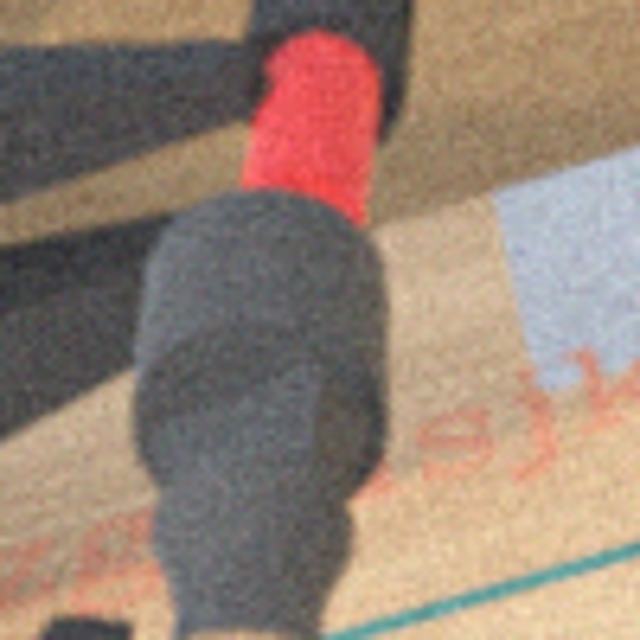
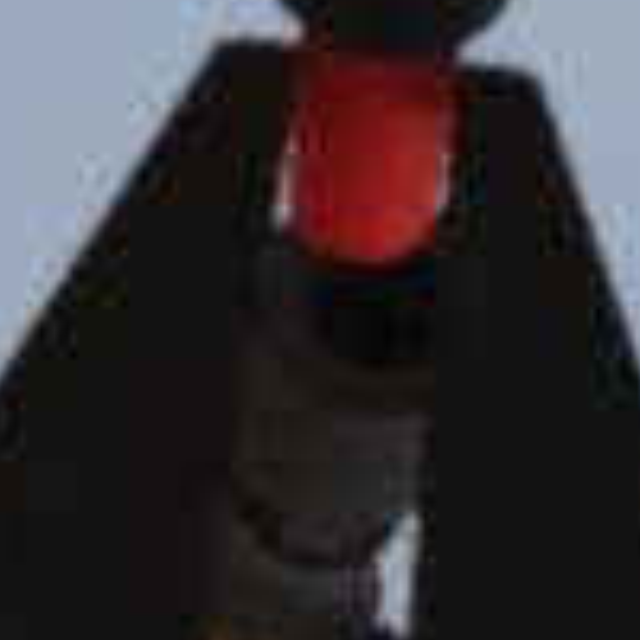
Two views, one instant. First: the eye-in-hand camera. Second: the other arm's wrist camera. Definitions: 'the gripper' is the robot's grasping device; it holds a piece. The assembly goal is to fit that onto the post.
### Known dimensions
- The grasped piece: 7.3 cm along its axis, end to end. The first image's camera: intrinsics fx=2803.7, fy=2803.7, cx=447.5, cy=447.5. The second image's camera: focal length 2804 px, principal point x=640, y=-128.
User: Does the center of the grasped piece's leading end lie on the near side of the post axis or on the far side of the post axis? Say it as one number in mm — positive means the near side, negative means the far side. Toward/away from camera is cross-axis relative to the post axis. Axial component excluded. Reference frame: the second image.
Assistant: 1

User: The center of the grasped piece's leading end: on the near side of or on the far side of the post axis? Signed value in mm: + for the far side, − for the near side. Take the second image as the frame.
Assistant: -1

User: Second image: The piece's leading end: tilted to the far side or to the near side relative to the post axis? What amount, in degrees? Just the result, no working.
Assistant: 1° to the near side

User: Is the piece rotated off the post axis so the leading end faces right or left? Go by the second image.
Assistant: Right

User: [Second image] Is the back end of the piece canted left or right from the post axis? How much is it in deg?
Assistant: 5° left

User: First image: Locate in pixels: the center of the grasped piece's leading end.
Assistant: x=268, y=287

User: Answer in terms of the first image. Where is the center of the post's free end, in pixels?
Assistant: x=298, y=229

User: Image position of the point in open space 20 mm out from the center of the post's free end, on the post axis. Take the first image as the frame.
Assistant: x=279, y=353

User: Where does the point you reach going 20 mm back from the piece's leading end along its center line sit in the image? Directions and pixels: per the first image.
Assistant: x=259, y=439

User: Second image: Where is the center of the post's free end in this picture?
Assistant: x=363, y=195

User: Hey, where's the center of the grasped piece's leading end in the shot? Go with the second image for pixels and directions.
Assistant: x=379, y=299

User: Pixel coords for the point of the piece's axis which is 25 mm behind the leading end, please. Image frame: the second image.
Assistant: x=332, y=454

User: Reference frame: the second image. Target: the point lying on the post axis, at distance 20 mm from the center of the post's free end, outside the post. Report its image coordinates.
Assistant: x=345, y=340

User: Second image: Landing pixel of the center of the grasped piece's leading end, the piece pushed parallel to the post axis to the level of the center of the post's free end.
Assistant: x=392, y=205

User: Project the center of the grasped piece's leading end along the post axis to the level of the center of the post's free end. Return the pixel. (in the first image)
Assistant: x=281, y=211
